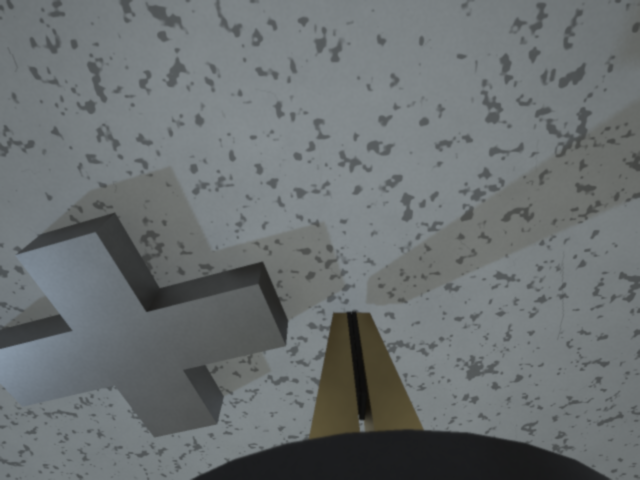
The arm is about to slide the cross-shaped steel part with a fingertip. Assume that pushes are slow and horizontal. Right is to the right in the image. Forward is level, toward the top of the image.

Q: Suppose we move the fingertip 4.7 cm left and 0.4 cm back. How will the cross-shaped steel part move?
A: It slides along with almost no turn.
